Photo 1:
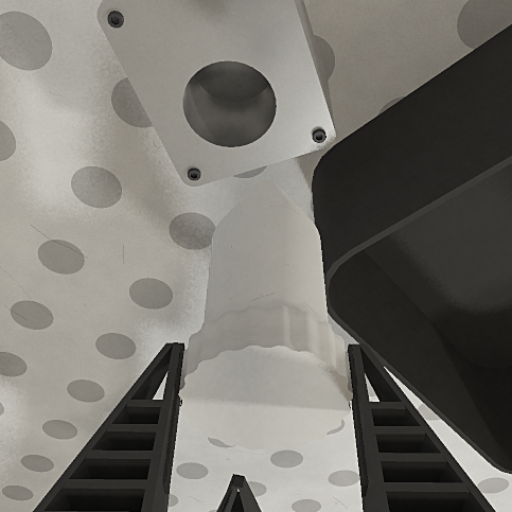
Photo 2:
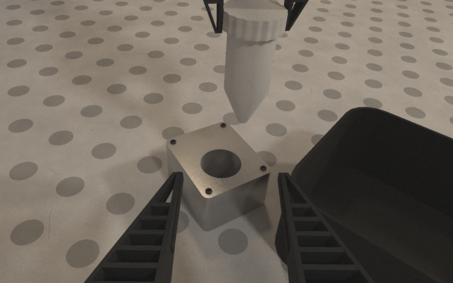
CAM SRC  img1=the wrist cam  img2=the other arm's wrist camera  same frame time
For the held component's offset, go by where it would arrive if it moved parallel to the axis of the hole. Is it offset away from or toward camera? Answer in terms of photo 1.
Away
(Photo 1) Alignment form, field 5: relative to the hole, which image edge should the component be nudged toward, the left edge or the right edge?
Left edge
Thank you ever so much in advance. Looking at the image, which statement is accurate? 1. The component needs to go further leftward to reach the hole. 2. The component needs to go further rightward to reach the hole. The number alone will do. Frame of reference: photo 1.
1
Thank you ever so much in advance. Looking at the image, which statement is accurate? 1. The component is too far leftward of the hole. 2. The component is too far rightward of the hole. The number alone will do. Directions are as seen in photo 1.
2
